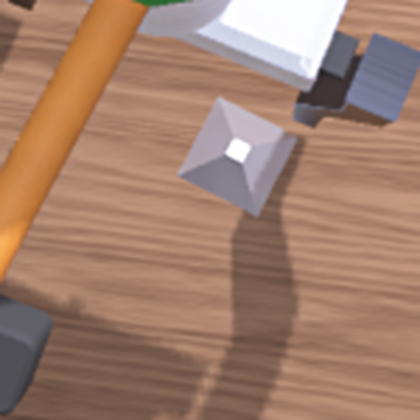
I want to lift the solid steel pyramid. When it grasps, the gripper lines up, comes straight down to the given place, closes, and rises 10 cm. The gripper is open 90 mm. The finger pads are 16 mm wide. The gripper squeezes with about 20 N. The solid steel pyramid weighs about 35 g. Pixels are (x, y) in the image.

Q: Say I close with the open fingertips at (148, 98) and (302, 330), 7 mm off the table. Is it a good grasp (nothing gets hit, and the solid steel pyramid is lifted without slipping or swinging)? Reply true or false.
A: false
